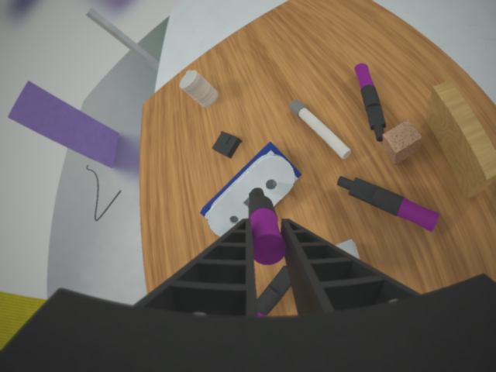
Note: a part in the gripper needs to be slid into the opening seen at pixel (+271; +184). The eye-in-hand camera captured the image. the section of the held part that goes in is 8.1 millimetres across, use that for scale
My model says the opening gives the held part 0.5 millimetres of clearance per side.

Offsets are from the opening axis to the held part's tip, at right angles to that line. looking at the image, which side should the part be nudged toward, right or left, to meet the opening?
right

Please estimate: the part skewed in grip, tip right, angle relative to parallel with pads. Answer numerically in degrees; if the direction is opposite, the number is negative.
0
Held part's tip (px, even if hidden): [258, 192]
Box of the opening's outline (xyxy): [265, 179, 276, 190]
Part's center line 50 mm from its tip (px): [262, 218]
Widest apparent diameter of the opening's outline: 11 px
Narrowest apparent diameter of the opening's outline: 11 px
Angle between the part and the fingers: 0°
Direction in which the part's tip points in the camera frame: [0.01, -0.22, 0.97]

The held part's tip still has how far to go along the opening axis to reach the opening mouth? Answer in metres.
Hard to tell from this far: about 0.0030 to 0.0240 m. A closer look would help.
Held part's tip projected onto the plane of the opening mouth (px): [256, 185]
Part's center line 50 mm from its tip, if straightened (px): [262, 218]
